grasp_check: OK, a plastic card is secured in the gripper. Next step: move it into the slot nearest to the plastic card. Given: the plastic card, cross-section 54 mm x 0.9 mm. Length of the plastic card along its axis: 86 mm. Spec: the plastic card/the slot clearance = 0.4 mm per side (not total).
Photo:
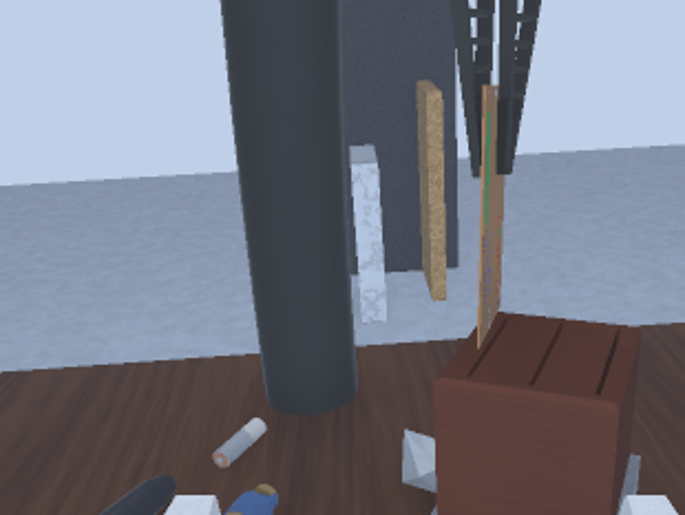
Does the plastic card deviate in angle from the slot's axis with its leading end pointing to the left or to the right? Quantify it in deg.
left, 1.3°
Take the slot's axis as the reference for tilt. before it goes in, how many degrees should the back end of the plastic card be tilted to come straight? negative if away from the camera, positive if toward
+6.4°
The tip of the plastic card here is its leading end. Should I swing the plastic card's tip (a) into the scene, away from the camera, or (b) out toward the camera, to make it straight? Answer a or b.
a
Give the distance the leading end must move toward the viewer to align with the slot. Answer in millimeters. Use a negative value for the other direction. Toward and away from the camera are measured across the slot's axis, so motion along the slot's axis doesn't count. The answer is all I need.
6.6
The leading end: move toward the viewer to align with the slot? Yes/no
yes
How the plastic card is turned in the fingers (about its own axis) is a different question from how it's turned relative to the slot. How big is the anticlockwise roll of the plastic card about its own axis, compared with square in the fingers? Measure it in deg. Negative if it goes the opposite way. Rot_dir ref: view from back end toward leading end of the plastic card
28.8
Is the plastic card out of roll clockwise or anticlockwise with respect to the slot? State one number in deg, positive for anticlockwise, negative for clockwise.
7.5
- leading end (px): (489,326)
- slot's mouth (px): (490,343)
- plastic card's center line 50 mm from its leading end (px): (493,192)
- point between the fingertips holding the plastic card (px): (492,175)
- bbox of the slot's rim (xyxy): [466, 316, 511, 376]
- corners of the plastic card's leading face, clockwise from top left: (497,307), (499,307), (480,347), (477,347)
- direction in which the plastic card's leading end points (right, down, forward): [0.01, 0.95, 0.32]
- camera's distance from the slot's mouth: 28.0 cm
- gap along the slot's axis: 4.3 mm
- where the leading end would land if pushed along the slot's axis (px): (489,336)
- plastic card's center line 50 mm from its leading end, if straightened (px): (490,195)
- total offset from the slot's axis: 6.6 mm
